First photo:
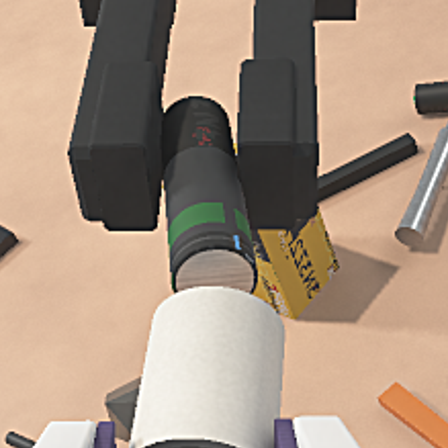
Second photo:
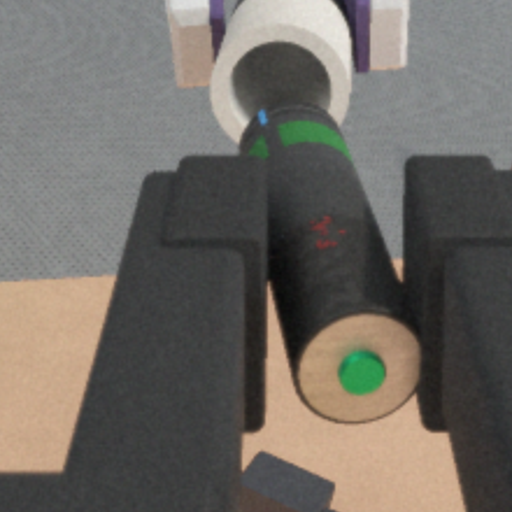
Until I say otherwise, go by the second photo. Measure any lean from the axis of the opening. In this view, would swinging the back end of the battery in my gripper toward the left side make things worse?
No
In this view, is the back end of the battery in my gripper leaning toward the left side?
No
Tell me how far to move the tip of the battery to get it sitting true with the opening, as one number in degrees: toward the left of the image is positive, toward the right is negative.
-12°
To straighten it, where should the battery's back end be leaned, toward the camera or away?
It should be leaned toward the camera.
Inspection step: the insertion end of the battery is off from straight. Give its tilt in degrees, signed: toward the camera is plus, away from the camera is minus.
6°
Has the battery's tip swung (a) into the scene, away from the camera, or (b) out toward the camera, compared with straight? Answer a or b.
b
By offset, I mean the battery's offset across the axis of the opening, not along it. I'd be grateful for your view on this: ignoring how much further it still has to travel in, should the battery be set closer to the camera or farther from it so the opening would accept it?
closer
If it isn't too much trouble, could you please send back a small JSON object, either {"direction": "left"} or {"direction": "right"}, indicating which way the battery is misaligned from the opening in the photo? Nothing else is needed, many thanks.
{"direction": "right"}
